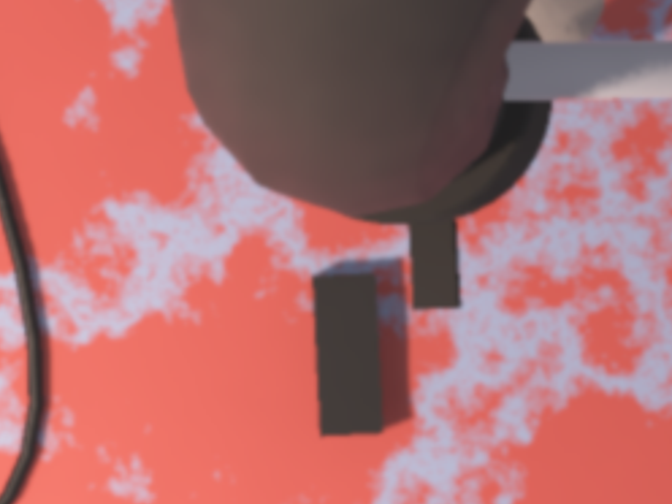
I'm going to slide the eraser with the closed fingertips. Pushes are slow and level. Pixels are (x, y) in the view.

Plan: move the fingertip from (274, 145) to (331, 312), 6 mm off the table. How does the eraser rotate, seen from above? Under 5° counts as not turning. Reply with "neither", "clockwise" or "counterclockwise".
neither
